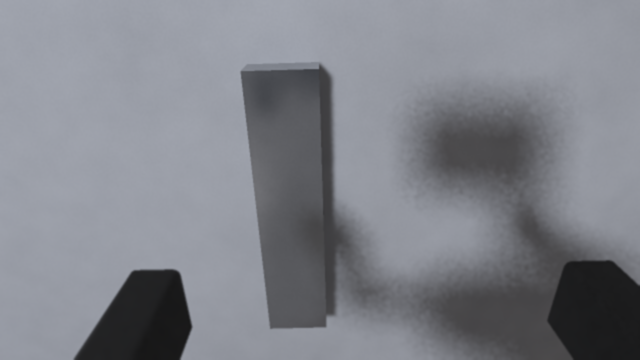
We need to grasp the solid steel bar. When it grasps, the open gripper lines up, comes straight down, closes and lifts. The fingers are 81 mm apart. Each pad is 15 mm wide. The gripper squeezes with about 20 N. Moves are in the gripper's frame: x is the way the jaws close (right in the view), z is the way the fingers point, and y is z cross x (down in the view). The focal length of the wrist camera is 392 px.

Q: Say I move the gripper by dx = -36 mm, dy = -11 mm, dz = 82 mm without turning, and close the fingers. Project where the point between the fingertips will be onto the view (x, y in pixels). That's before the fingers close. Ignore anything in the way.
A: (255, 132)

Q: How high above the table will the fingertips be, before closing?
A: 20 mm

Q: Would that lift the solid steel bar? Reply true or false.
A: false
